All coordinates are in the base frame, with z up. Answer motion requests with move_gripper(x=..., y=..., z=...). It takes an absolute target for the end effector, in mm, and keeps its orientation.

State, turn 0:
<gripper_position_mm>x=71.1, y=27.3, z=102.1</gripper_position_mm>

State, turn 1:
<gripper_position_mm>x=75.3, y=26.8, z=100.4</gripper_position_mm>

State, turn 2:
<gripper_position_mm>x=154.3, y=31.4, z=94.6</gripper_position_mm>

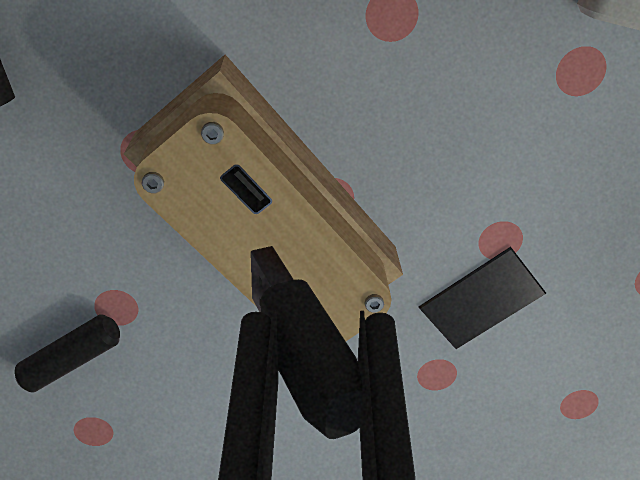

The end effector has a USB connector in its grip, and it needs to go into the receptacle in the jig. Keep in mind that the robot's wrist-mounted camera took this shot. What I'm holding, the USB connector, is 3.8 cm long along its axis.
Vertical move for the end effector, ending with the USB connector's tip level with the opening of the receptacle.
move_gripper(x=154.3, y=31.4, z=53.4)
